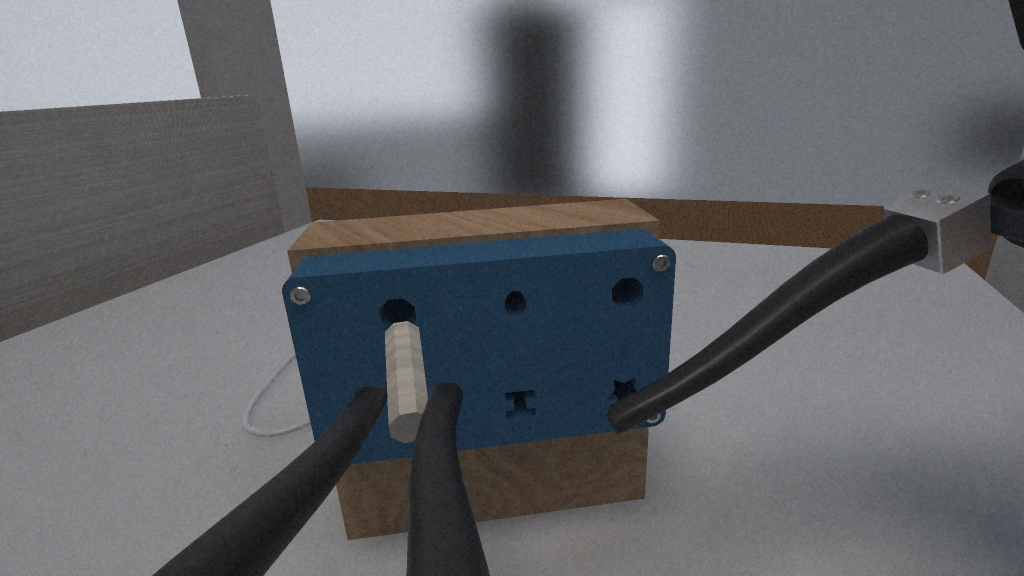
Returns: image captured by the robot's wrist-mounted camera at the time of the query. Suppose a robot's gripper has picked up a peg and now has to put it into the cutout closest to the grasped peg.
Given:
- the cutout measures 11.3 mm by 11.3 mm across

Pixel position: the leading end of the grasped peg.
(402, 335)

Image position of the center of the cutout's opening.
(397, 315)

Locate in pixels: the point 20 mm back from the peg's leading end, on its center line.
(406, 382)

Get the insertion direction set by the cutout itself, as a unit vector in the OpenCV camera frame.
[-0.14, -0.35, 0.93]

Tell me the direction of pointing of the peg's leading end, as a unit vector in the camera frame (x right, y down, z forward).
[-0.23, -0.53, 0.82]

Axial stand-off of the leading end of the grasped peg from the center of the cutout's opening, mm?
15.1 mm

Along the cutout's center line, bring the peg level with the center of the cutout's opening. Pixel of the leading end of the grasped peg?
(405, 314)

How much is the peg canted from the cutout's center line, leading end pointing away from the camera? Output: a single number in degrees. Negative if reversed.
-10

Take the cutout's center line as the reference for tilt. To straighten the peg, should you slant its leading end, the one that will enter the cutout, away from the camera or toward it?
away

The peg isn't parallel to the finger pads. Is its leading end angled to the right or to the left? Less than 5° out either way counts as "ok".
Left

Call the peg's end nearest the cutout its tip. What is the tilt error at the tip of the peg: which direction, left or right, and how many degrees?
Left, 8°

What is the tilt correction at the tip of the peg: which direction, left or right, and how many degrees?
Right, 8°
